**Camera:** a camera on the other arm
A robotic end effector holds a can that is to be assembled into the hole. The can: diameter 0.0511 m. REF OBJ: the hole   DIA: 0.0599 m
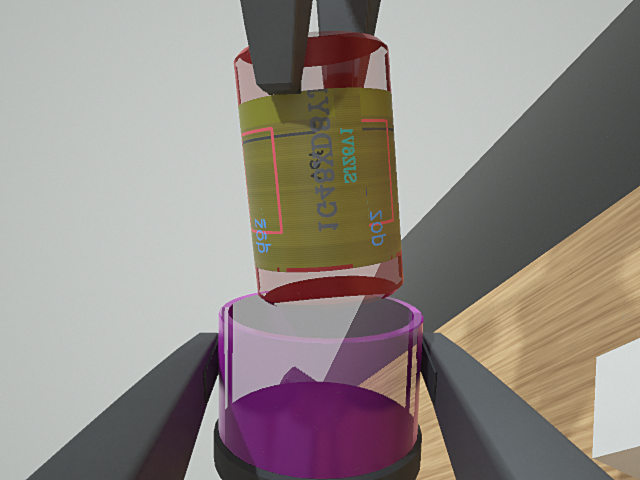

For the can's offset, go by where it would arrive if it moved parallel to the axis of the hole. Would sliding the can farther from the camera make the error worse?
Yes

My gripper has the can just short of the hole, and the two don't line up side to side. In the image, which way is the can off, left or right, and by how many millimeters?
Right, 3 mm

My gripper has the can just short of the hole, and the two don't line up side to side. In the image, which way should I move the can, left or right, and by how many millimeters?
Left, 3 mm

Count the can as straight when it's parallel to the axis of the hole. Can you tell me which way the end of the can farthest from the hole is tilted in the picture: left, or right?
Left

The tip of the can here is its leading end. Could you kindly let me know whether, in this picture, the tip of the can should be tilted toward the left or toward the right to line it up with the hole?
The tip should be tilted toward the left.

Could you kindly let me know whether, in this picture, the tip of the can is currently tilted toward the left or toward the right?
The tip is tilted toward the right.
